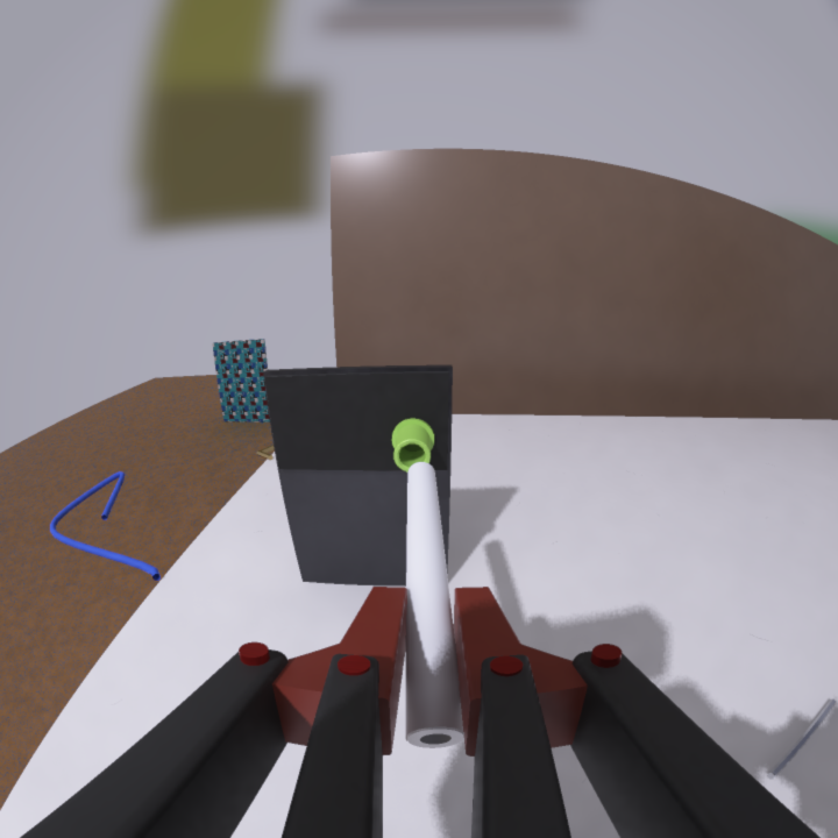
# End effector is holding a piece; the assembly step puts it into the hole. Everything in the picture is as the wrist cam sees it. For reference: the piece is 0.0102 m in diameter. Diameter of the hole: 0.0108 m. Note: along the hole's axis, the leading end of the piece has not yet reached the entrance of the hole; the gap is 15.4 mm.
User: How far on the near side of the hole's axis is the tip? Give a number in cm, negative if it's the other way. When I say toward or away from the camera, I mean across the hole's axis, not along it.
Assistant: 0.02
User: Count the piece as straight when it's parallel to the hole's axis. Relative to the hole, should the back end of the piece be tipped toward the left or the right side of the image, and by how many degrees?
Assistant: Toward the left side, 2 degrees
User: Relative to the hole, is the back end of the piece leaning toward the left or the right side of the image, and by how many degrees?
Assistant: Toward the right side, 2 degrees
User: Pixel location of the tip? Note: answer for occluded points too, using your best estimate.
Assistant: x=421, y=474
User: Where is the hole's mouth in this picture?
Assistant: x=412, y=456
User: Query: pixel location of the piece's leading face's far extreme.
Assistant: x=421, y=486
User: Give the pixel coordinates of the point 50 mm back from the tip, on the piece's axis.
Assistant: x=426, y=564
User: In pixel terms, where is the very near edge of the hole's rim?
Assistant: x=412, y=444
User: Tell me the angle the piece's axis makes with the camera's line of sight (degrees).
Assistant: 28 degrees
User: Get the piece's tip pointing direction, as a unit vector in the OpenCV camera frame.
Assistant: [-0.02, -0.34, 0.94]
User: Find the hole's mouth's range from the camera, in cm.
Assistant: 15.5 cm
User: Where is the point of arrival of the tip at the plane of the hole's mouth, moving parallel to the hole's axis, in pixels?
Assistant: x=421, y=456
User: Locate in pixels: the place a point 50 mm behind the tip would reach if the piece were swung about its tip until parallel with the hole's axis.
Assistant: x=421, y=564
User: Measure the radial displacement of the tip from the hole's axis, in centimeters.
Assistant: 0.38 cm
